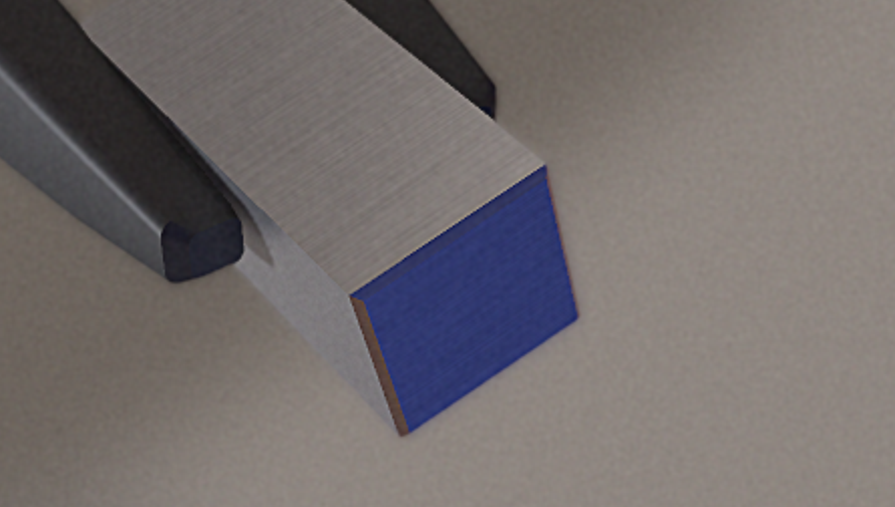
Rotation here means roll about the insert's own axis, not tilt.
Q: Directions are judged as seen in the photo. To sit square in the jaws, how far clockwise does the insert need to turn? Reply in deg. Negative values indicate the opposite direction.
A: 13
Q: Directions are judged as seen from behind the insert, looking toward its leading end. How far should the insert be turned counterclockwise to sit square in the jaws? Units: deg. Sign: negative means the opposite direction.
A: 13
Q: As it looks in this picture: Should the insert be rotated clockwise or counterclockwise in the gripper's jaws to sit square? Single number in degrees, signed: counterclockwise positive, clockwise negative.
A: -13
